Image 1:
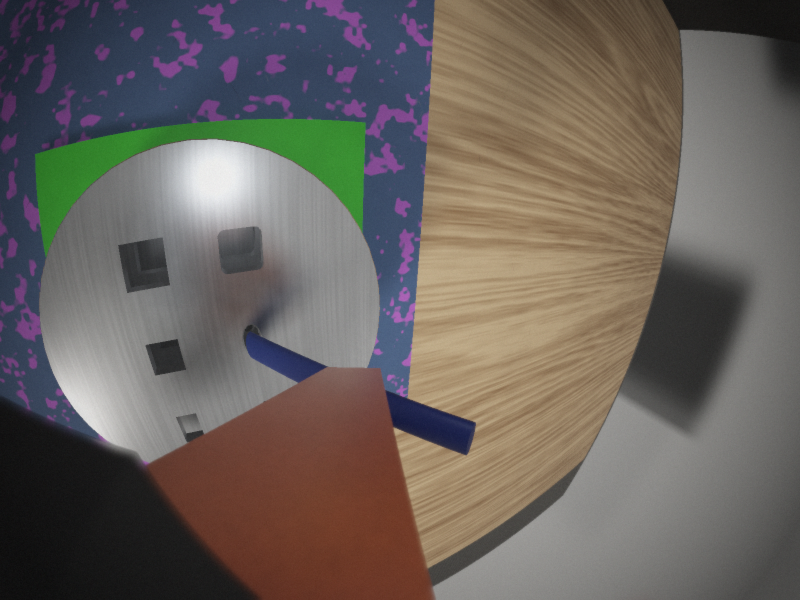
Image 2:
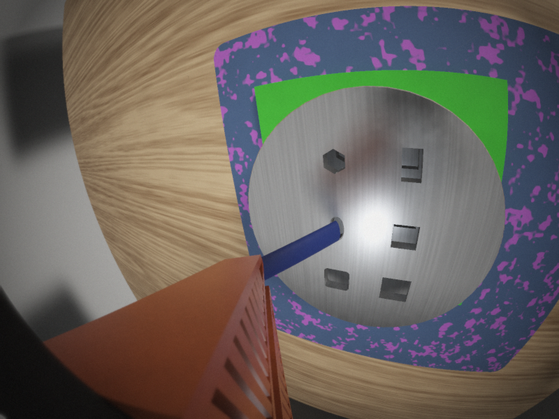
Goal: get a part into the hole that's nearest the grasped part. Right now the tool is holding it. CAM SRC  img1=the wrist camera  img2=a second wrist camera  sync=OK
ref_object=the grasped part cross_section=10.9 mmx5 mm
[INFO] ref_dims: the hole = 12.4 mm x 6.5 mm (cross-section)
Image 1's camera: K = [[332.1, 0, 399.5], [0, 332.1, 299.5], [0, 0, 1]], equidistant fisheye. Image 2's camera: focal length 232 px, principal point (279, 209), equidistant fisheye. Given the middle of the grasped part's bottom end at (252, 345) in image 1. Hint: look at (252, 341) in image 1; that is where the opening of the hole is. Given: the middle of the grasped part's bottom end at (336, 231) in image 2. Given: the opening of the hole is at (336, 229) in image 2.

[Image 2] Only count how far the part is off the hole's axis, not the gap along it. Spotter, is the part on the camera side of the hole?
Yes
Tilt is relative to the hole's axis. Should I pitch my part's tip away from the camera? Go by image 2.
Yes.
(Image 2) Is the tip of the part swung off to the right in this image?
Yes.
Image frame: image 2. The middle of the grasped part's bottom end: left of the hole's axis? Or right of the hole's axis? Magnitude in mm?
0.4 mm right
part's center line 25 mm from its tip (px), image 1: (300, 369)
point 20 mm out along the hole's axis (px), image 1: (262, 369)
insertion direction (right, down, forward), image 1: [-0.52, -0.34, 0.78]
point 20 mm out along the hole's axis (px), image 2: (322, 252)
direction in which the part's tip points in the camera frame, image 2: [0.84, -0.34, 0.43]
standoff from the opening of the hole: 2.5 mm
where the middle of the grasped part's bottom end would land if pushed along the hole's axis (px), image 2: (337, 228)
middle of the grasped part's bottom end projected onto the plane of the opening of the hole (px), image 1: (251, 342)
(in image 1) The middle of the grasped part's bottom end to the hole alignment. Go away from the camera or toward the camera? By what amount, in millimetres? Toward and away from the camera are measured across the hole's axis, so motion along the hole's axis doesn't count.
0.3 mm toward
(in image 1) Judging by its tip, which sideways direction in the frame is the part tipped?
Left
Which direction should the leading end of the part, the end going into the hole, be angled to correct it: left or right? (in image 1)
right
